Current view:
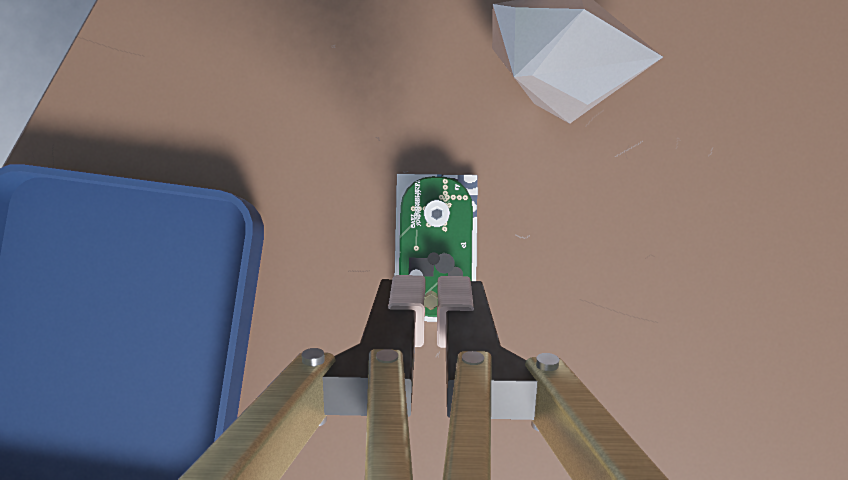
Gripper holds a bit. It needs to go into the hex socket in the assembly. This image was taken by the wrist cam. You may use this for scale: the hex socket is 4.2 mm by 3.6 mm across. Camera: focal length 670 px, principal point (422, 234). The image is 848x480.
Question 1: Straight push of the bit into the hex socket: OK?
Not yet. Move the bit 1.9 mm right and 28.7 mm up in the image. Then push it straight in.
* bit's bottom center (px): (431, 296)
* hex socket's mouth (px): (436, 212)
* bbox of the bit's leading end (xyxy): [426, 290, 436, 301]
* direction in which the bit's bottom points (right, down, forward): [0.01, 0.07, 1.00]
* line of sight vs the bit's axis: 1.3°
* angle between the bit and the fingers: 24.7°
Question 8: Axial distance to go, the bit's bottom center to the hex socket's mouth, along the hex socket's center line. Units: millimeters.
Unclear from nearly end-on: probably 1 to 25 mm. A side view would help.
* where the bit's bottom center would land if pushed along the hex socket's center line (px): (431, 295)
